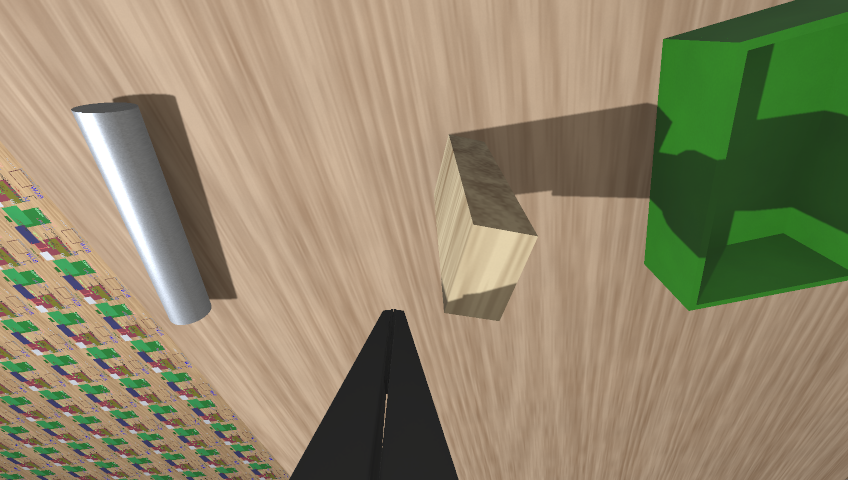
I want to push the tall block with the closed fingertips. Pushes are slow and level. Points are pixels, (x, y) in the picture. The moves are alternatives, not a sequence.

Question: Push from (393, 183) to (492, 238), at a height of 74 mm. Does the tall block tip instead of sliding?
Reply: Yes

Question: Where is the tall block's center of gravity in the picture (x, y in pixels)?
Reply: (468, 208)

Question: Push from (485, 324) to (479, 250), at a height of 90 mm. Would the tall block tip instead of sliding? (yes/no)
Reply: yes
